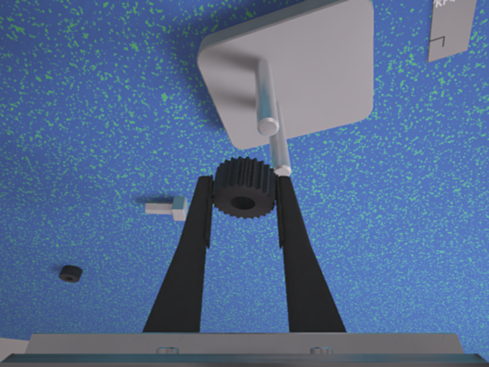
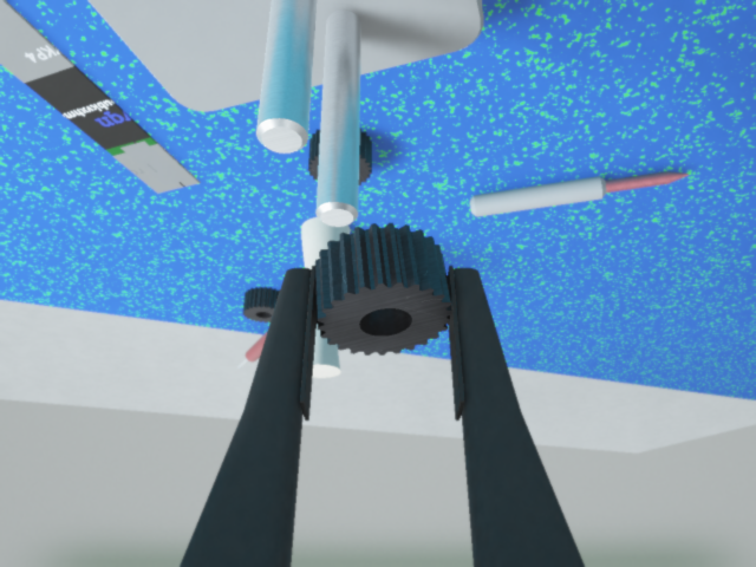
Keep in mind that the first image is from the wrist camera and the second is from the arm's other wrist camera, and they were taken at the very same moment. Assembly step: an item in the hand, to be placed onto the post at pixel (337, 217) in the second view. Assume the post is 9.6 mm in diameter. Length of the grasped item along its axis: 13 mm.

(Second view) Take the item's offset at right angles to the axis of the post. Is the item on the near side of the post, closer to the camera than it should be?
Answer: Yes
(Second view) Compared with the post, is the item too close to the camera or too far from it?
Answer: Too close
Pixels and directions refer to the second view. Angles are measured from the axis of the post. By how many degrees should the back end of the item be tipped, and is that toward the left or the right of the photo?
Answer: 5°, toward the left.
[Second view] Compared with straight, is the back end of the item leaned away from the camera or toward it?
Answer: Toward the camera
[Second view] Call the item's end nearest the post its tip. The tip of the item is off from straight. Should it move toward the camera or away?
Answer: toward
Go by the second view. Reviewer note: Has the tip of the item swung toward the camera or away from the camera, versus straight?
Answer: The tip has swung 9° away from the camera.
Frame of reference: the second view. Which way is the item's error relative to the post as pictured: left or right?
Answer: Right
